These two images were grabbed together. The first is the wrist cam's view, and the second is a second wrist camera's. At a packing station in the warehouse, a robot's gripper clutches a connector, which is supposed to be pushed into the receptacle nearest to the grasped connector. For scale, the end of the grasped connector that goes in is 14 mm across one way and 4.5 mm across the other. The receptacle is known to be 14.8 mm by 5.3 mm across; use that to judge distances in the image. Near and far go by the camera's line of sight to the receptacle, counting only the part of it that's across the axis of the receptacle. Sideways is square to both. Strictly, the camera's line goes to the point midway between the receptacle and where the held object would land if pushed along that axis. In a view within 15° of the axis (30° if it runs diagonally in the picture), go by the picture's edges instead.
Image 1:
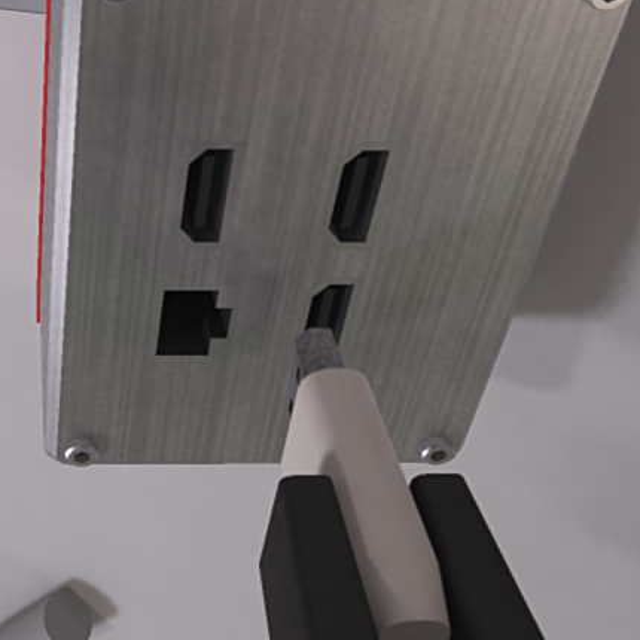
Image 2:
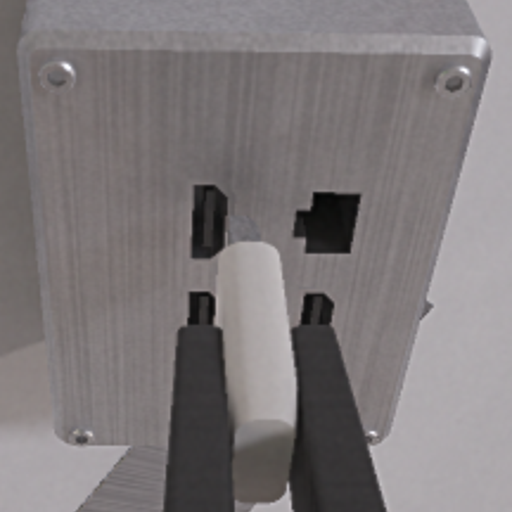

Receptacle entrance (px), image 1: (324, 323)
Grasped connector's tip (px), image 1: (303, 364)
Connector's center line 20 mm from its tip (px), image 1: (347, 502)
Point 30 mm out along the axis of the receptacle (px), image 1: (397, 526)
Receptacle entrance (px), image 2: (209, 223)
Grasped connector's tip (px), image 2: (241, 250)
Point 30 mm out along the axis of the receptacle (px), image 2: (218, 371)
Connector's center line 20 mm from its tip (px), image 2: (251, 350)
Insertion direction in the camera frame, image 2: [-0.02, -0.67, 0.75]
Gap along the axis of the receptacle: 6.8 mm
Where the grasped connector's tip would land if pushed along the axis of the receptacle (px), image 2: (239, 221)
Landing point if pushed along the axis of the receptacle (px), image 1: (291, 325)

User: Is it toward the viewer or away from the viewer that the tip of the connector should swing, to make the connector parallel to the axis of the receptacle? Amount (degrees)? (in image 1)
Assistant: 0.1° toward

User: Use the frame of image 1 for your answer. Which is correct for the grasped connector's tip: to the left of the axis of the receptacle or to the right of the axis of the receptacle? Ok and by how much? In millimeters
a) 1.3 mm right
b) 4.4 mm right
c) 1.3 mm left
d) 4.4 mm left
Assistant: d

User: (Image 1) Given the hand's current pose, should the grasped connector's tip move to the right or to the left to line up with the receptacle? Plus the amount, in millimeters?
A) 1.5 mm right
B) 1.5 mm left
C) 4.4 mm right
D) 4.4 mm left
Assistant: C
